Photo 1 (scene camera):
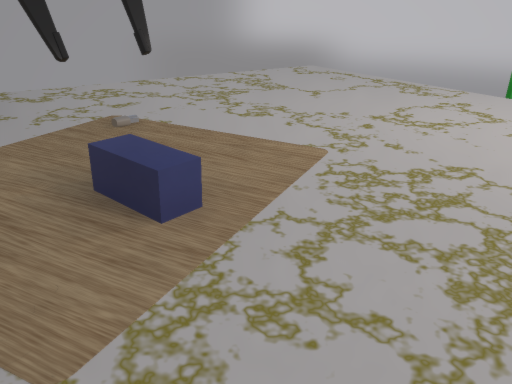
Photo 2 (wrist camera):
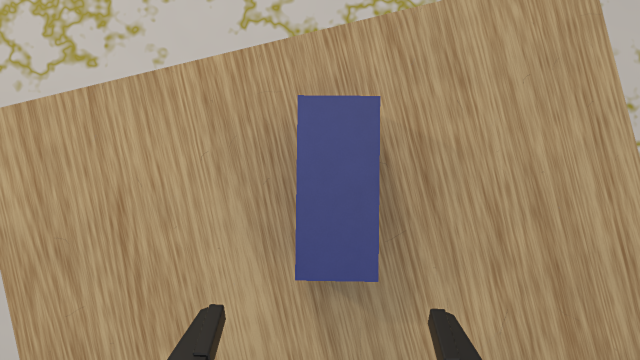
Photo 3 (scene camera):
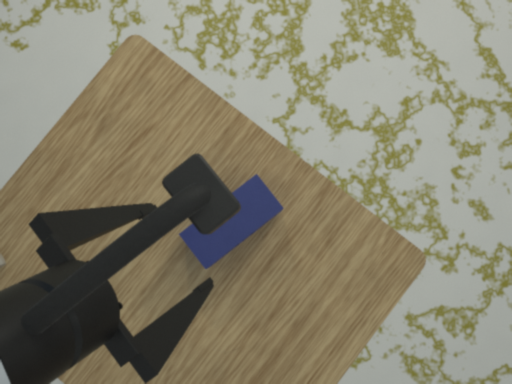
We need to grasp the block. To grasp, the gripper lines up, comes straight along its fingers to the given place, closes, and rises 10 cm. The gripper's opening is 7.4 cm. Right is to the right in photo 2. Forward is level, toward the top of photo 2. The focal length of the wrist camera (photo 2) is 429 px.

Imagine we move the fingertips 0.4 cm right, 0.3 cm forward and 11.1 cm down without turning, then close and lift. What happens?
It's held firmly, and lifts cleanly.

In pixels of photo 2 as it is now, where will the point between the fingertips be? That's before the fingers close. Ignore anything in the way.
[333, 256]

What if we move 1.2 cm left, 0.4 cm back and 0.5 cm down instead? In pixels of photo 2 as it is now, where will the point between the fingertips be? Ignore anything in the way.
[295, 319]

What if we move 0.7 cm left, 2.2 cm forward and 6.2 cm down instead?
[313, 234]

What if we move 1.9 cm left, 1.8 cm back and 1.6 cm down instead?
[280, 347]

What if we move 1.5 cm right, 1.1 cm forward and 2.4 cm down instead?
[362, 269]
